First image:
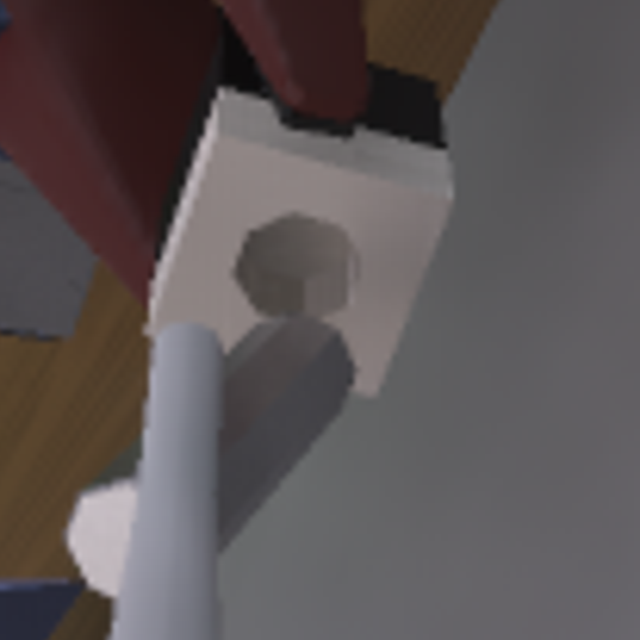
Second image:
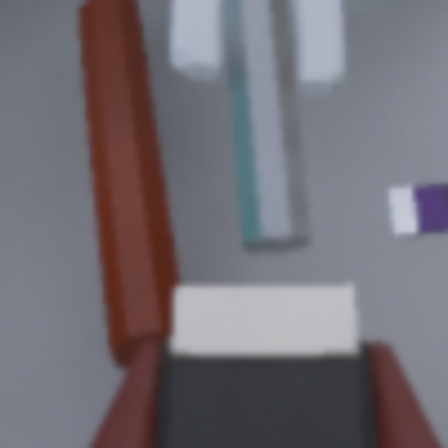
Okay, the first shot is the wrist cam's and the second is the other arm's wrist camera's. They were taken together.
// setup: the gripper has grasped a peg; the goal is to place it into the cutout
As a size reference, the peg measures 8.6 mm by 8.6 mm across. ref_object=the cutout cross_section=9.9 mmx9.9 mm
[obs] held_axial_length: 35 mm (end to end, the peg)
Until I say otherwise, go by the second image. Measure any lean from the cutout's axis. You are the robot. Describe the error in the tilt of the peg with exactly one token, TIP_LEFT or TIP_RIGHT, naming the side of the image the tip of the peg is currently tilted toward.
TIP_RIGHT
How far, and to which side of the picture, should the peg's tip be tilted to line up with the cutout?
5° to the left
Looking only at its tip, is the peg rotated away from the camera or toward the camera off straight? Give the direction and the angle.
Away from the camera, 21°
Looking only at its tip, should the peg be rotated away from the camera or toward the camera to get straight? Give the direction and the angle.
Toward the camera, 21°
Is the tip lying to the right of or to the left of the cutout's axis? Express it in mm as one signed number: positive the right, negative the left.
2
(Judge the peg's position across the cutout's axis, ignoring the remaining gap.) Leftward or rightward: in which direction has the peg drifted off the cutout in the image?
Rightward
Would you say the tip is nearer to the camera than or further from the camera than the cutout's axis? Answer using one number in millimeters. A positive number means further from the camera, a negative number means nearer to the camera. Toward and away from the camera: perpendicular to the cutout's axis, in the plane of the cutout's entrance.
1
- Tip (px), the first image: (300, 365)
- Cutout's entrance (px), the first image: (298, 269)
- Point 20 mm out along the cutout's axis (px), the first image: (299, 402)
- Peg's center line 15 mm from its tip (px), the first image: (235, 435)
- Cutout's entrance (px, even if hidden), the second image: (265, 328)
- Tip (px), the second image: (276, 246)
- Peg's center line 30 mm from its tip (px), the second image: (256, 29)
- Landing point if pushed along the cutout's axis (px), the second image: (277, 330)
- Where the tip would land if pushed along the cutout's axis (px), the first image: (299, 286)
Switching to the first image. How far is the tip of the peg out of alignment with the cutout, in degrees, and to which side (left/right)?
18 degrees, right
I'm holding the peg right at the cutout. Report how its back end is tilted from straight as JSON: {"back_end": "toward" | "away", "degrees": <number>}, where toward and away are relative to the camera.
{"back_end": "toward", "degrees": 11}
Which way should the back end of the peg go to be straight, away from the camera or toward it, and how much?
Away from the camera, 11 degrees.
